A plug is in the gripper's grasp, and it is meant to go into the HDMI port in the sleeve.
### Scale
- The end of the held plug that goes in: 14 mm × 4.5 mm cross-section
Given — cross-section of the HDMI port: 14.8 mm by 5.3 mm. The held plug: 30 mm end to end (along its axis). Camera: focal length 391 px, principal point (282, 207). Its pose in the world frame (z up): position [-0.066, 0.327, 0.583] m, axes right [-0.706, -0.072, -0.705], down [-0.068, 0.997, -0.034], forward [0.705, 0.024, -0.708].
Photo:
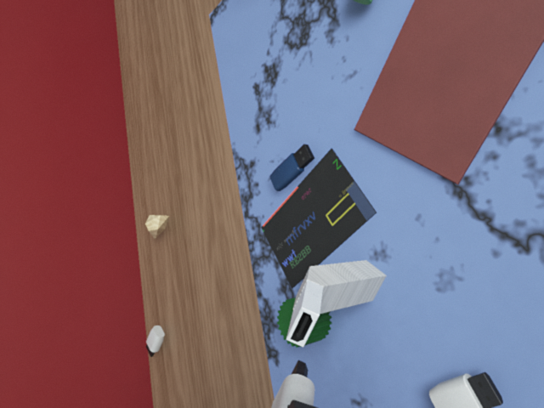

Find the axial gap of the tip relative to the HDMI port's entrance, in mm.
30.8 mm
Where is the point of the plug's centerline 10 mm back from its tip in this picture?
(292, 398)
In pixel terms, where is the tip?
(296, 377)
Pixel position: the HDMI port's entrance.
(302, 328)
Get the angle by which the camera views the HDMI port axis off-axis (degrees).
34°
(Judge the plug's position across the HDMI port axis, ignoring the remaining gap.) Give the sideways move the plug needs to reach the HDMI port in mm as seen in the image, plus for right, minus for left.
-1.2 mm
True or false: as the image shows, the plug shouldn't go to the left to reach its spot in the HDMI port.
False
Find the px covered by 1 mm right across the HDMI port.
2.4
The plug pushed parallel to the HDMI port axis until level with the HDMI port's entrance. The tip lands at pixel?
(305, 326)
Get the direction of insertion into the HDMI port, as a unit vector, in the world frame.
[0.58, -0.27, -0.77]
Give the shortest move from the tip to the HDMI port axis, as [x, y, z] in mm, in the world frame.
[1.1, 0.8, 0.6]
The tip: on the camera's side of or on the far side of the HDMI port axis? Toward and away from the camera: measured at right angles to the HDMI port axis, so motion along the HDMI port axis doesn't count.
camera's side
